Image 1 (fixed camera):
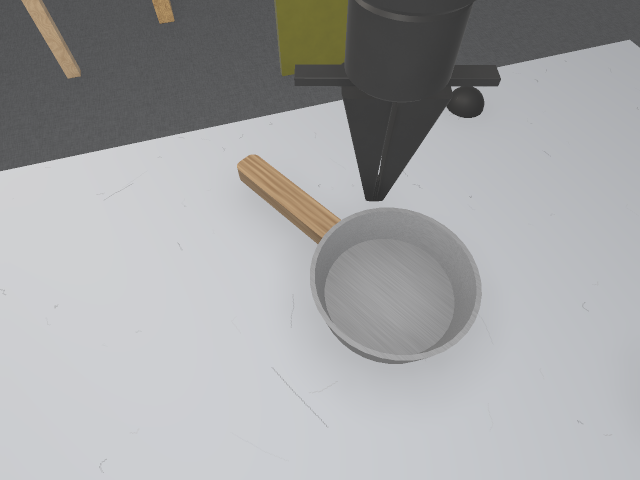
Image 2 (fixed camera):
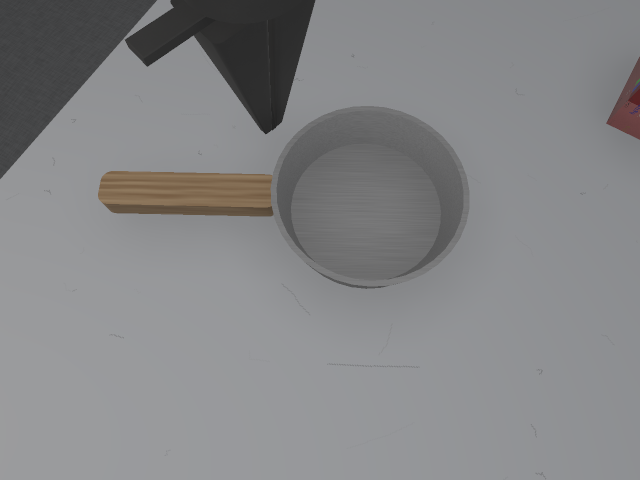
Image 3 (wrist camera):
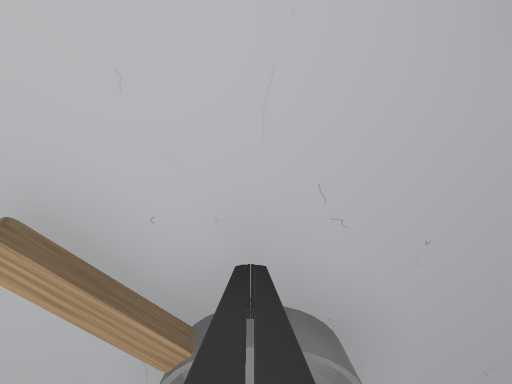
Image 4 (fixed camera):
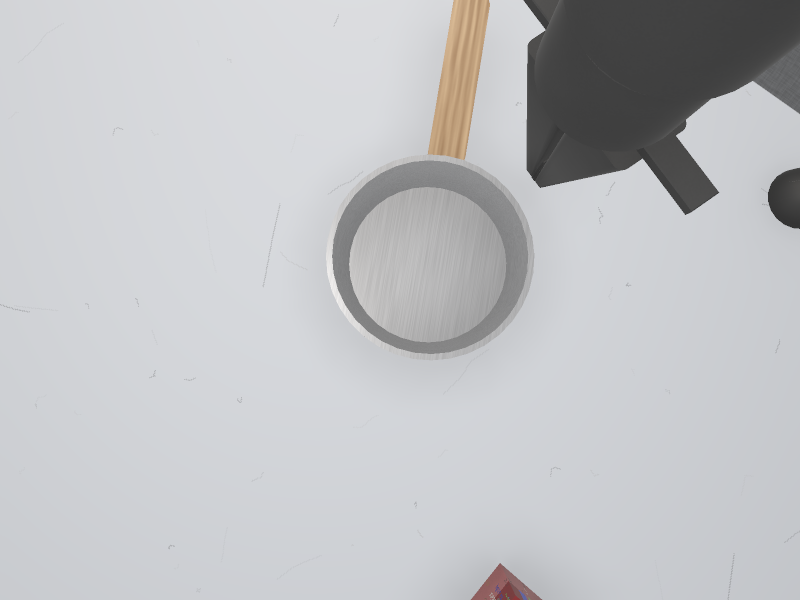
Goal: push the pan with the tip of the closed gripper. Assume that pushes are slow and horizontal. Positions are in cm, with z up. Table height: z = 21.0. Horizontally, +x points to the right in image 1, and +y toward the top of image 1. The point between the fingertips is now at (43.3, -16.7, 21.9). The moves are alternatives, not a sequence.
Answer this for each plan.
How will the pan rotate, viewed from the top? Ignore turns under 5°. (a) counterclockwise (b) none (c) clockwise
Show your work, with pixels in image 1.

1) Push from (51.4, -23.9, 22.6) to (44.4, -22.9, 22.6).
Center of mass: (379, 280)
Path: (491, 269) to (395, 257)
Looking along the push, its line passes 1.8 cm right of the center of mass.
Pushing on the right turns it counterclockwise.
Answer: a

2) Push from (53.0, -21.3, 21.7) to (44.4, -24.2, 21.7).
Center of mass: (379, 280)
Path: (500, 246) to (395, 279)
Looking along the push, its line passes 0.1 cm left of the center of mass.
That leaves almost no lever to turn it.
Answer: b

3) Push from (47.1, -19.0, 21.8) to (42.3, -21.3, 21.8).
Center of mass: (379, 280)
Path: (422, 221) to (365, 245)
Looking along the push, its line passes 3.3 cm right of the center of mass.
Pushing on the right turns it counterclockwise.
Answer: a

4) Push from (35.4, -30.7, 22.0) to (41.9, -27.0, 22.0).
Center of mass: (379, 280)
Path: (270, 363) to (365, 312)
Looking along the push, its line passes 1.6 cm right of the center of mass.
Pushing on the right turns it counterclockwise.
Answer: a

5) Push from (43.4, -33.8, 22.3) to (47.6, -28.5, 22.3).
Center of mass: (379, 280)
Path: (396, 412) to (450, 329)
Looking along the push, its line passes 6.0 cm right of the center of mass.
Pushing on the right turns it counterclockwise.
Answer: a

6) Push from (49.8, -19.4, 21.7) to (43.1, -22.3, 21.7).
Center of mass: (379, 280)
Path: (455, 226) to (376, 256)
Looking along the push, its line passes 2.0 cm right of the center of mass.
Pushing on the right turns it counterclockwise.
Answer: a
